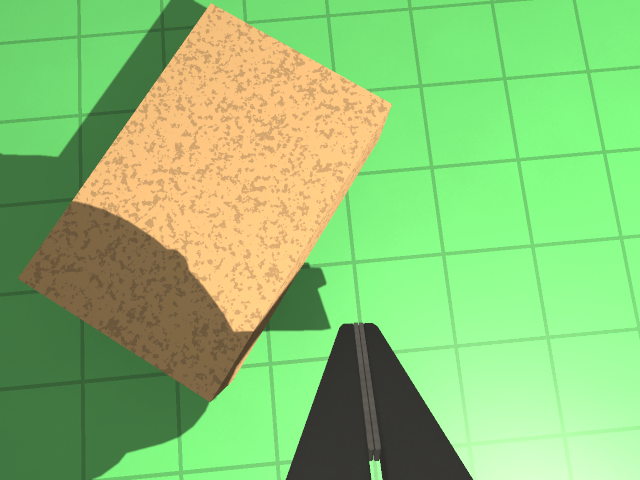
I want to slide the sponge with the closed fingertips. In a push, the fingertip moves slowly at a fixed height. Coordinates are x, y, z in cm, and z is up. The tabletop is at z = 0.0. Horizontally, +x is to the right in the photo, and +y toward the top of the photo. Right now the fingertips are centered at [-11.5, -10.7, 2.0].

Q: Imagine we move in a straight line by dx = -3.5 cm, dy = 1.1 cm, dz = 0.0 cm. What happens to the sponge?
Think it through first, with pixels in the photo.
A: The push goes from [358, 328] to [227, 287].
In the photo, it goes mostly left.
The center of mass is at [222, 200]. Projected to the push's height, it's at [215, 193].
The push's line passes below the center of mass.
Pushing left, below the center of mass, turns it clockwise.
Answer: It slides, and turns clockwise by about 15° (seen from above).
